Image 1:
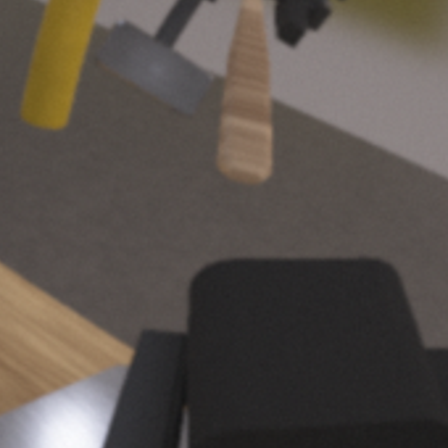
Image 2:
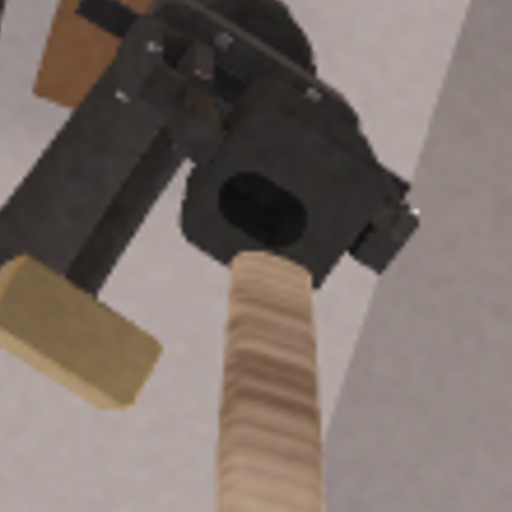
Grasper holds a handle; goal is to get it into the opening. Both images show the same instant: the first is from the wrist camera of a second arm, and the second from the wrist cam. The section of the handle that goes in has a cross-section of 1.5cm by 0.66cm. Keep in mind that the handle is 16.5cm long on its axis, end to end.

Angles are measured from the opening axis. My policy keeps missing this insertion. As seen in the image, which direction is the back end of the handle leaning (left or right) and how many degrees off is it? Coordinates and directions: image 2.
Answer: Left, 2 degrees
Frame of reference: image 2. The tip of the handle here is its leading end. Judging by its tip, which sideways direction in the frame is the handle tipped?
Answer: Right
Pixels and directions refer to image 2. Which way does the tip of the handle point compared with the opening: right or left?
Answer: Right
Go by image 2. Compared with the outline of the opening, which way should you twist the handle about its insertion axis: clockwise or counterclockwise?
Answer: Twist it clockwise.
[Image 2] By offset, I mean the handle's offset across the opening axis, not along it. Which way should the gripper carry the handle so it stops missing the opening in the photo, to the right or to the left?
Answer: It should carry it to the left.
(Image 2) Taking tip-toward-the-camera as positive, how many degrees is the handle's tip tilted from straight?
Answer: 8 degrees
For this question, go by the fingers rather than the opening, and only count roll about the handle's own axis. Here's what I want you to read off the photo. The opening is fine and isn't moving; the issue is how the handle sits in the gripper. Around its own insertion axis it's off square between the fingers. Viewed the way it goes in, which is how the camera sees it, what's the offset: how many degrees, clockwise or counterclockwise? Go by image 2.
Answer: 15 degrees clockwise
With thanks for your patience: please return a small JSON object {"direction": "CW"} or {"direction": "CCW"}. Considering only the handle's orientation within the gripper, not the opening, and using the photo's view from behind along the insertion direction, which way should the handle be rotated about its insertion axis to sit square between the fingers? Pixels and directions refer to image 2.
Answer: {"direction": "CCW"}
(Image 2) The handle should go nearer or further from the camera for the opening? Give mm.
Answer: Further, 6.4 mm.
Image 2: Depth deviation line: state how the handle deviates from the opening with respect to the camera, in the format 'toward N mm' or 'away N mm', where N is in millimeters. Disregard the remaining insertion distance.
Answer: toward 6.4 mm
